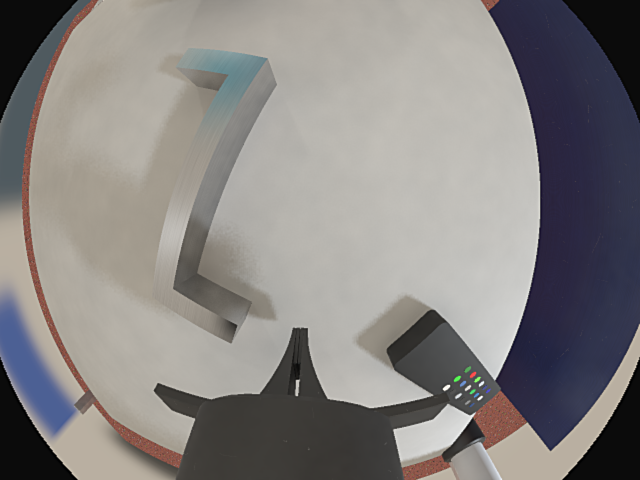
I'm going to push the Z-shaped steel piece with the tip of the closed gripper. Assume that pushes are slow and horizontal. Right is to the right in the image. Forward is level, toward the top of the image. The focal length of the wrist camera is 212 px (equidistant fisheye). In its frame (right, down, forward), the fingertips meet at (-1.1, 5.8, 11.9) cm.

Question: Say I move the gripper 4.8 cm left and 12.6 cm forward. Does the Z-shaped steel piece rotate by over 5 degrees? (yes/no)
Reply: yes
